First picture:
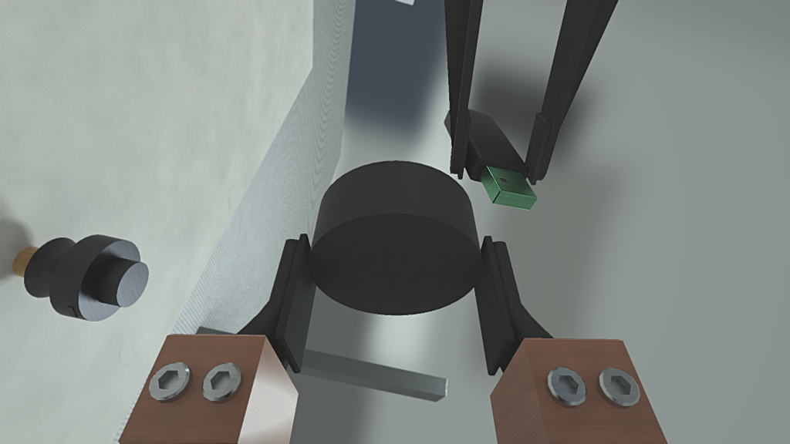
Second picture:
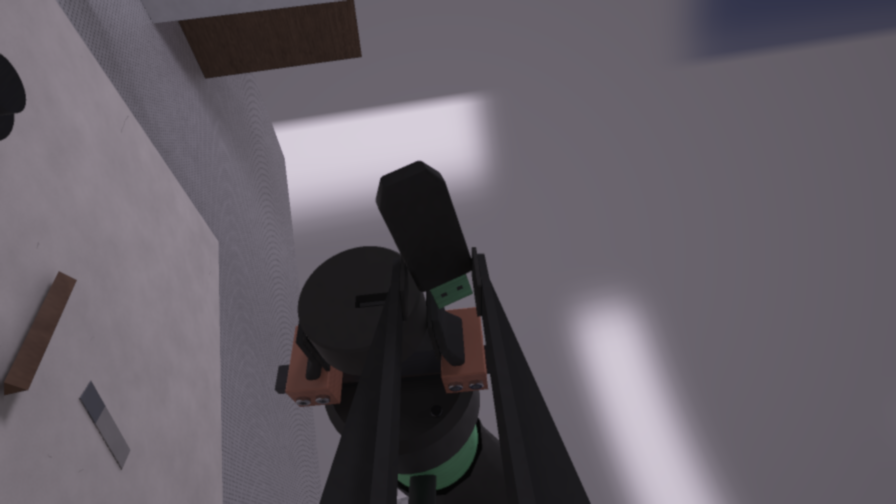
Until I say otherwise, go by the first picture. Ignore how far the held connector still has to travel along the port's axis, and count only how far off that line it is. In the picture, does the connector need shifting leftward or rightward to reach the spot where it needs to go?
It needs shifting leftward.
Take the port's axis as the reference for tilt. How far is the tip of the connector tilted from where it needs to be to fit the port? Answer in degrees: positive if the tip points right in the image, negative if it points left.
+8.5°
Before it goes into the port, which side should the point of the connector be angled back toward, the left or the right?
It should be angled back toward the left.
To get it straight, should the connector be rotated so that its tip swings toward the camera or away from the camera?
Away from the camera
